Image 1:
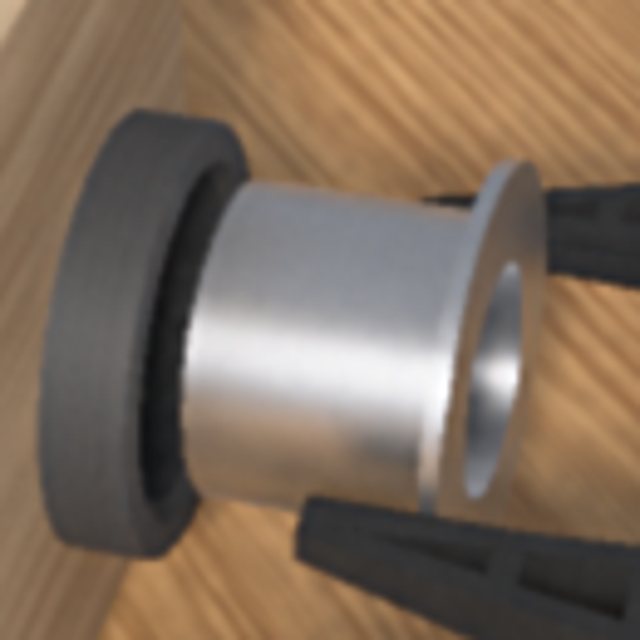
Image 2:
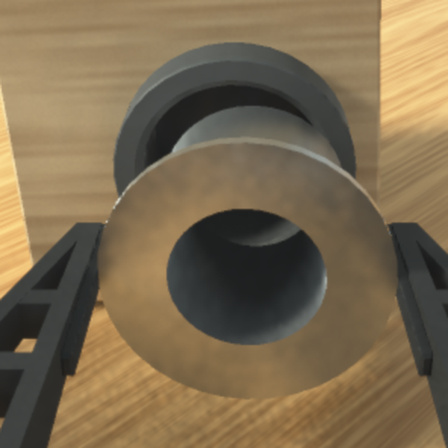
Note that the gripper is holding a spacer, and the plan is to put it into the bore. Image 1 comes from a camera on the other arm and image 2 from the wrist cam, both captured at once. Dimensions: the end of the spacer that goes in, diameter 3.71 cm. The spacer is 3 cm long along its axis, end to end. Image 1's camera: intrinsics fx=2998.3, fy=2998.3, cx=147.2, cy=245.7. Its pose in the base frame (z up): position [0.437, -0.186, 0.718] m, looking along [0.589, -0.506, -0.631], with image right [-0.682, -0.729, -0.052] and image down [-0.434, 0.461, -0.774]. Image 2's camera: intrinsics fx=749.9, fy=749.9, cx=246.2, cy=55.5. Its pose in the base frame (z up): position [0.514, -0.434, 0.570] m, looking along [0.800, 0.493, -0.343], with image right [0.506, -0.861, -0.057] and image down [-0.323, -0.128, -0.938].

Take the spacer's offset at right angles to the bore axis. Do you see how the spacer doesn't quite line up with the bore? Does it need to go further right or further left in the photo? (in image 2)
It needs to go further left.
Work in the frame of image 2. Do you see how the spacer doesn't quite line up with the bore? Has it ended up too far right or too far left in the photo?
It's ended up too far right.
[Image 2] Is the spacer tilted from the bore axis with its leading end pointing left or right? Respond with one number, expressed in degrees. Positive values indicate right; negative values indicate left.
+2.0
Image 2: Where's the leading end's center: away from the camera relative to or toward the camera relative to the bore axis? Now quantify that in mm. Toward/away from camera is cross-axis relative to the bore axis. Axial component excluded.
away, 2 mm
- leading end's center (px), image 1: [236, 337]
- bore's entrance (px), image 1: [193, 342]
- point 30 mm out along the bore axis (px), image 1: [452, 384]
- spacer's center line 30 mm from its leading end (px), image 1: [491, 381]
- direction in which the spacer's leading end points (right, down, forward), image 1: [-0.94, -0.15, 0.30]
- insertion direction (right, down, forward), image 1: [-0.95, -0.15, 0.26]
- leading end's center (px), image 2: [253, 189]
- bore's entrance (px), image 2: [234, 173]
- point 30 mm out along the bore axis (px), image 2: [228, 259]
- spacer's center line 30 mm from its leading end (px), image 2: [246, 277]
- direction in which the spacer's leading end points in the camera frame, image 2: [0.05, -0.32, 0.95]
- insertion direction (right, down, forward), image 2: [0.02, -0.34, 0.94]
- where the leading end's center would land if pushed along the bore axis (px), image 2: [253, 180]
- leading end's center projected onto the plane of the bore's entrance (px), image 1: [204, 332]
